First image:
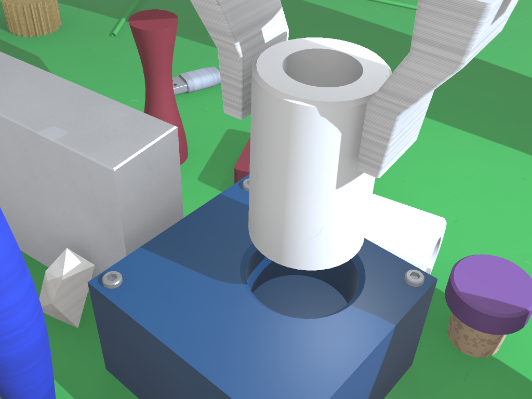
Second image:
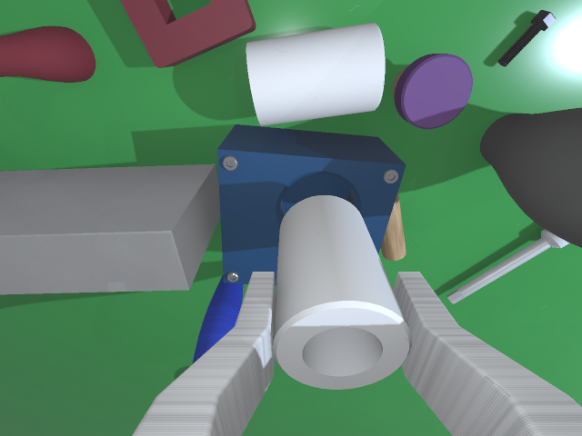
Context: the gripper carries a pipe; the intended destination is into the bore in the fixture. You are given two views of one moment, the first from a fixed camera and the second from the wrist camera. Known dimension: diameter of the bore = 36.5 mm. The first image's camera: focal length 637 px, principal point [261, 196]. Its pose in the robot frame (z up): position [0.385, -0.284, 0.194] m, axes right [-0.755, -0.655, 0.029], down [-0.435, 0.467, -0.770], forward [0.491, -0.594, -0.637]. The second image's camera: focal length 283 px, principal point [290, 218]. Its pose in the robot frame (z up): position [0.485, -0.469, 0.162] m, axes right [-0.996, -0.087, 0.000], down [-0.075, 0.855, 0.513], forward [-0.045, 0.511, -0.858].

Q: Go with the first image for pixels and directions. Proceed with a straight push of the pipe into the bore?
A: Yes. It's lined up and straight, so push it straight in.
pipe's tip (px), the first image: [306, 228]
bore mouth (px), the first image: [302, 269]
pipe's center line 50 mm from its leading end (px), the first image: [321, 83]
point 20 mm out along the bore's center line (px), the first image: [307, 223]
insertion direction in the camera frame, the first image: [-0.03, 0.77, 0.64]
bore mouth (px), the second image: [318, 211]
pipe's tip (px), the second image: [321, 233]
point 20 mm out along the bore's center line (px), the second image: [322, 235]
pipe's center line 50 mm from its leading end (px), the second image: [339, 337]
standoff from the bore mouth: 18 mm
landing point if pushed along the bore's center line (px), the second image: [318, 211]
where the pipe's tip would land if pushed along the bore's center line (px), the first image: [302, 269]
